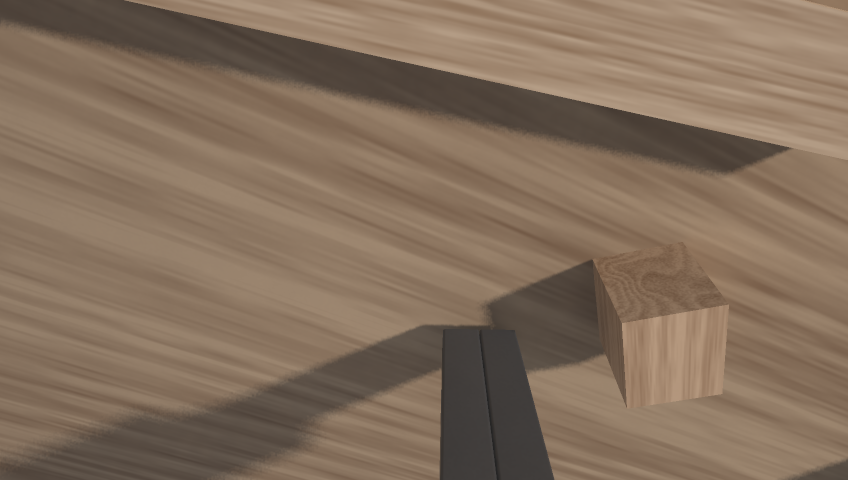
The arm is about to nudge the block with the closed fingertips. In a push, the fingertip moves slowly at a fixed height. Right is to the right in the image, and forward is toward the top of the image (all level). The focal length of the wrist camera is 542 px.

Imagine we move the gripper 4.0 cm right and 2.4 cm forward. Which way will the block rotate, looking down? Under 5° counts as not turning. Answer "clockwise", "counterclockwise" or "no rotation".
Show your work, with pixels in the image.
The push goes from (478, 342) to (654, 266).
In the image, it goes mostly right.
The center of mass is at (655, 324). Projected to the push's height, it's at (645, 306).
The push's line passes above the center of mass.
Pushing right, above the center of mass, turns it clockwise.
Answer: clockwise
